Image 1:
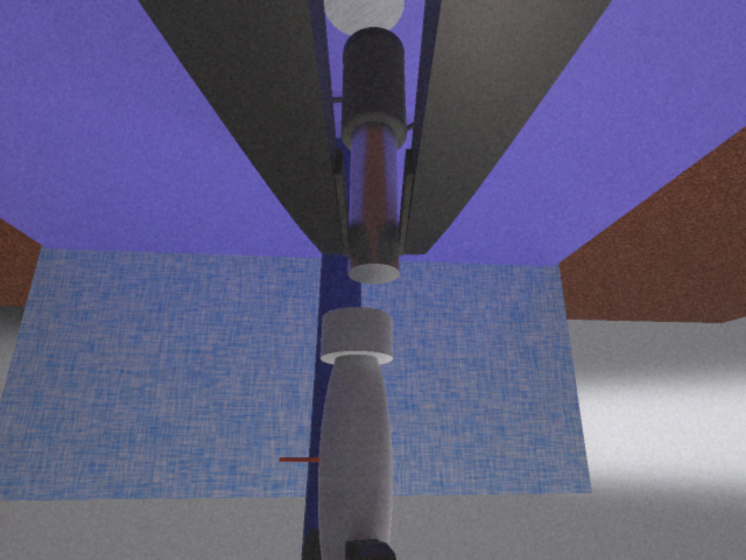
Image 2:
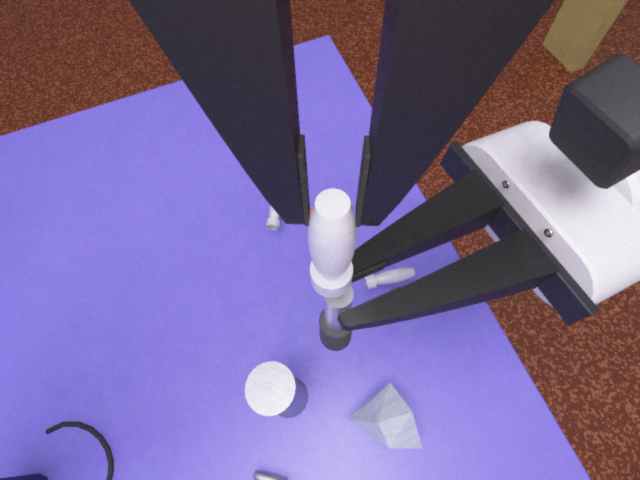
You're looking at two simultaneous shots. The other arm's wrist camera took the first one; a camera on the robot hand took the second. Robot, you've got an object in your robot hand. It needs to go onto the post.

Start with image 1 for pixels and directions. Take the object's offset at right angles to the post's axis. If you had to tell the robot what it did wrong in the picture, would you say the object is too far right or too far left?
I'd say it's too far left.

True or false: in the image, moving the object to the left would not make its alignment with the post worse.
False

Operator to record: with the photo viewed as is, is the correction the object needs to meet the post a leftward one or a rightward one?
Rightward

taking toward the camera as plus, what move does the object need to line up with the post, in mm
+2 mm

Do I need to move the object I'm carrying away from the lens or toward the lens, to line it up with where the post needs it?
I need to move it toward the lens.
